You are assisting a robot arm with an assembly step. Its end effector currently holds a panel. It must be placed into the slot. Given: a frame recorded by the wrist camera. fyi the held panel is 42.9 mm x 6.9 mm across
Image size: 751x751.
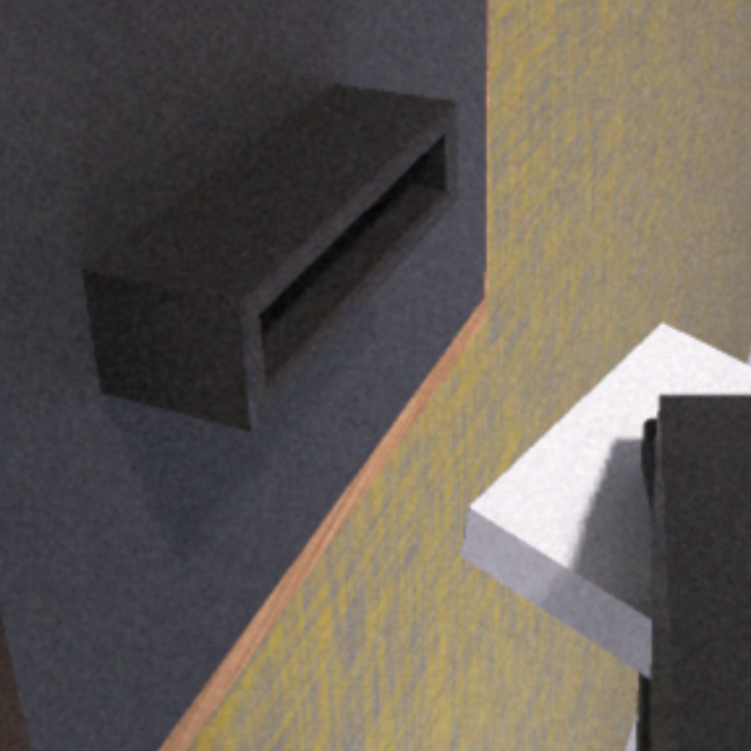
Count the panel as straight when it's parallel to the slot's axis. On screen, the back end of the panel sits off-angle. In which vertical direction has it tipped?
Down
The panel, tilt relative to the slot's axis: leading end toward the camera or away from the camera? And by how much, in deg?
Away, 6 deg
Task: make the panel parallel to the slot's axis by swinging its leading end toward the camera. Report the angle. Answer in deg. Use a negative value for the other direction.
6
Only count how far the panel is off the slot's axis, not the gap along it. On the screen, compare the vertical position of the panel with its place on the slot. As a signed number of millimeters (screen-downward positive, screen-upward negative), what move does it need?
-15 mm
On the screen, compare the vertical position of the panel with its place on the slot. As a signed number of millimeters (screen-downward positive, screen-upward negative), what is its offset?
+15 mm
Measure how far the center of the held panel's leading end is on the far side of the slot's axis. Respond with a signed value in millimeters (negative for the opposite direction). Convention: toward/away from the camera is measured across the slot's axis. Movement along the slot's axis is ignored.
22
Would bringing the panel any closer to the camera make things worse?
No
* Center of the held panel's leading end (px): (570, 426)
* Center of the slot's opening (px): (371, 243)
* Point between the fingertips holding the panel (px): (729, 497)
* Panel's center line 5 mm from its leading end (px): (608, 447)
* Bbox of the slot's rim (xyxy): [262, 132, 449, 388]
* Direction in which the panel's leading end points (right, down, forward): [-0.81, -0.38, 0.45]
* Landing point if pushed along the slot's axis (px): (414, 390)
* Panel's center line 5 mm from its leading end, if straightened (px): (613, 436)
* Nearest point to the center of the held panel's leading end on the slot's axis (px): (551, 277)
